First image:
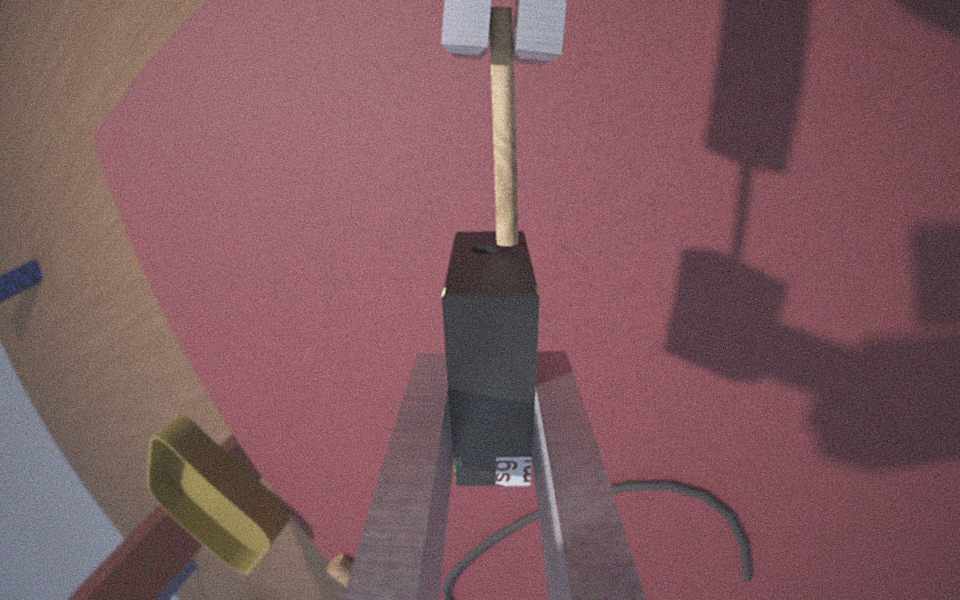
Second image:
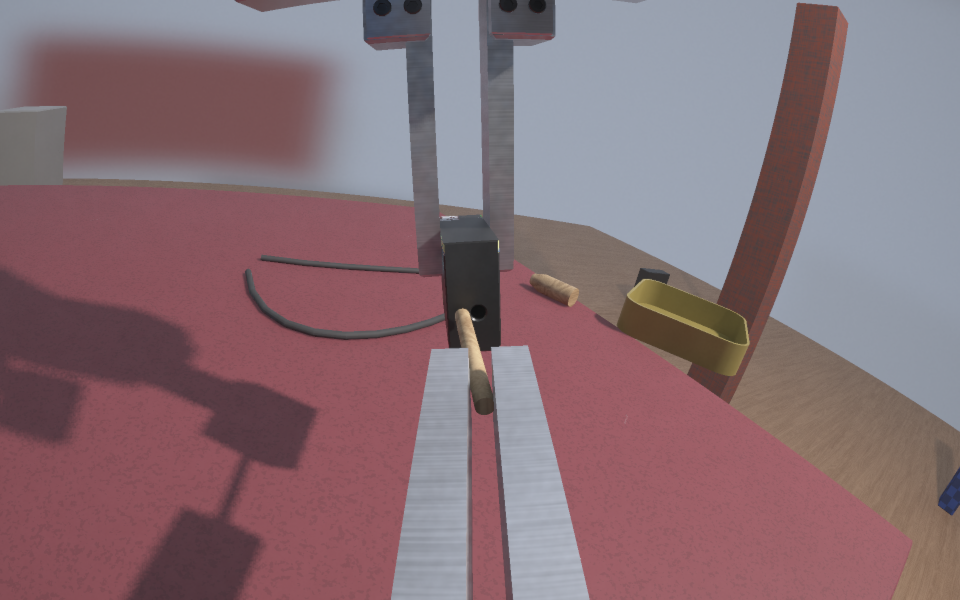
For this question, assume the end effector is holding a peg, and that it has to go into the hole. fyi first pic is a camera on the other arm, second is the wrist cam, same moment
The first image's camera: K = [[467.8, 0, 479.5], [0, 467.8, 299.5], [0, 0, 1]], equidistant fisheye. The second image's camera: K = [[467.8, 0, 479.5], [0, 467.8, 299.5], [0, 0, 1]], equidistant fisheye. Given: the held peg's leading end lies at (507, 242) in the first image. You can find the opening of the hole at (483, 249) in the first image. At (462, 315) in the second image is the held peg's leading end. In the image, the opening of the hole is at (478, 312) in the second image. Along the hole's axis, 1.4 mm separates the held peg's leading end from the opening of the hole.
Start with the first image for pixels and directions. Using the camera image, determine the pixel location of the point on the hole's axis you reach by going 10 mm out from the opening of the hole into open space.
(482, 199)
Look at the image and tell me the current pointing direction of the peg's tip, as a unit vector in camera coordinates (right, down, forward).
[0.04, 0.91, 0.40]
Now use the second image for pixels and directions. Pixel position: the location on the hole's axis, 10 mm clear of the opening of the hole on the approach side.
(482, 326)
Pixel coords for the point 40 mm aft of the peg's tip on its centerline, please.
(482, 394)
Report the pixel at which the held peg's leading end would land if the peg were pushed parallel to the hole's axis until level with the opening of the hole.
(461, 313)
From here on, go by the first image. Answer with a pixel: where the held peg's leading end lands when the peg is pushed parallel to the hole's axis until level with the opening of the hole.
(507, 249)
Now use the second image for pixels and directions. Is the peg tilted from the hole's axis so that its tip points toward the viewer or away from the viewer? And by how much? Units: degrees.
Toward, 2 deg
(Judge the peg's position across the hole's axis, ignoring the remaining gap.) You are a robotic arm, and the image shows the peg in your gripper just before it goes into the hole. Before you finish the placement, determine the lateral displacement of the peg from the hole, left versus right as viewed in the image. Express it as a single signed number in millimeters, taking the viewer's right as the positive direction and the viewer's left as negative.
-4.5 mm
